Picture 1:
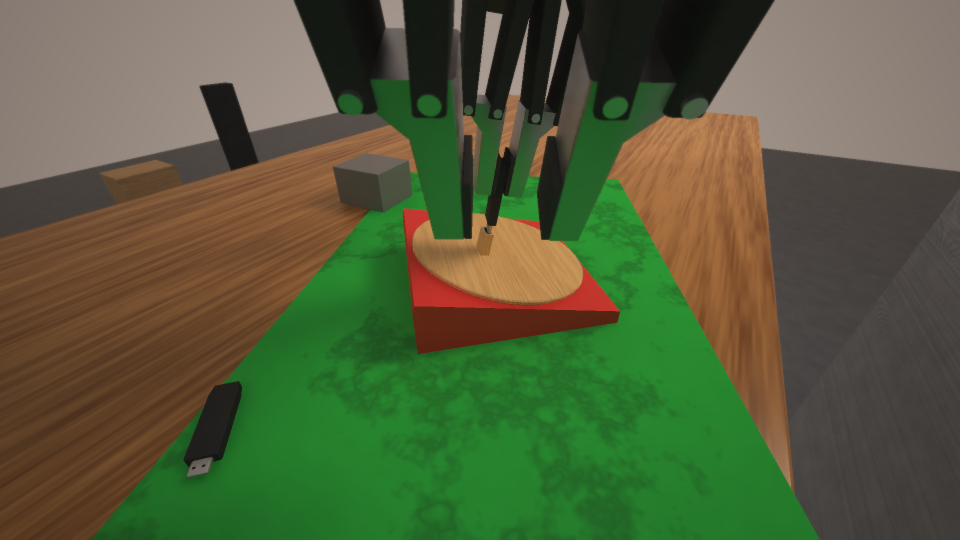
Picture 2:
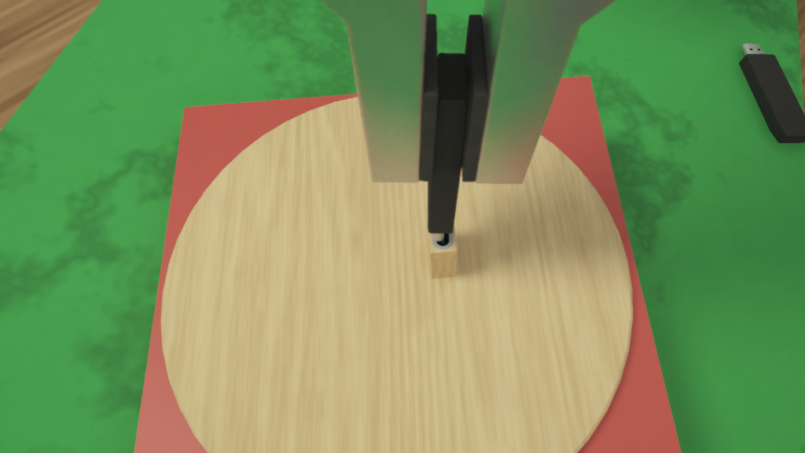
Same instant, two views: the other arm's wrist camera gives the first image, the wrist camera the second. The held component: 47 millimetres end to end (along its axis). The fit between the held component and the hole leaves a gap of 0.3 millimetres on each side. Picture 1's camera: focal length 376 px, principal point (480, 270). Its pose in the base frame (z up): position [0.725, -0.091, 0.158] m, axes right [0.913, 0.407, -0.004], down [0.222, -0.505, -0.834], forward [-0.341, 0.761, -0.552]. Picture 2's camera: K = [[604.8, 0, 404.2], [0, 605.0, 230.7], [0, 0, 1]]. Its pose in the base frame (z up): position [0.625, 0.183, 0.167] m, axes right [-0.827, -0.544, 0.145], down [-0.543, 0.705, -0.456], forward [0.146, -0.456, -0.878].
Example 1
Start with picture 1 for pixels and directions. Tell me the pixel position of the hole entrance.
(487, 230)
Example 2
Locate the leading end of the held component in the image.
(488, 230)
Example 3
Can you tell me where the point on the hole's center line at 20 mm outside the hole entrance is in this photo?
(493, 202)
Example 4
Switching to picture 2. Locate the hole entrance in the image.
(441, 229)
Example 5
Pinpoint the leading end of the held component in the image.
(438, 226)
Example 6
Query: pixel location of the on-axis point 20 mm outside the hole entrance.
(441, 185)
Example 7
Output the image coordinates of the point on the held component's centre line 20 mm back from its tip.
(443, 174)
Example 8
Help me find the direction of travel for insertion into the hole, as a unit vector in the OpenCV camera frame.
[0.06, 0.45, 0.89]
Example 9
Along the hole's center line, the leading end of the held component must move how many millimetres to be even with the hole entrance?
0.5 mm
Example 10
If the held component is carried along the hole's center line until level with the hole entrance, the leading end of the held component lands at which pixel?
(438, 227)
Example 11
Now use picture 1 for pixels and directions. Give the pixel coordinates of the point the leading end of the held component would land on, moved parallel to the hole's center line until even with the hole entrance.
(488, 230)
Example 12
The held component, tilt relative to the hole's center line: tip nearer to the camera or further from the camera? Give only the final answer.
Further
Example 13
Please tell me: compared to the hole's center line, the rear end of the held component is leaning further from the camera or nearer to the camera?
Nearer
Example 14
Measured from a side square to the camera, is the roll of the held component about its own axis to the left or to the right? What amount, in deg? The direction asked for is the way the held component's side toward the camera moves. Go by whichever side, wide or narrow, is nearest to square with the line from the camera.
Can't tell exactly from this view: probably between 6° right and 43° right. A closer look or another angle would help.
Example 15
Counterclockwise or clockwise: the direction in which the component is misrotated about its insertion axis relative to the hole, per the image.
clockwise
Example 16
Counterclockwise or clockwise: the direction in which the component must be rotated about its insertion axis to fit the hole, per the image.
counterclockwise
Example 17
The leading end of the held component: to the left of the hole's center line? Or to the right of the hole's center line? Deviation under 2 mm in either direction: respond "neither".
neither
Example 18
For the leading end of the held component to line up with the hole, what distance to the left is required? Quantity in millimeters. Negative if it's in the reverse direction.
0.9
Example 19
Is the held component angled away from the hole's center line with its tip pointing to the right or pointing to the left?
Right
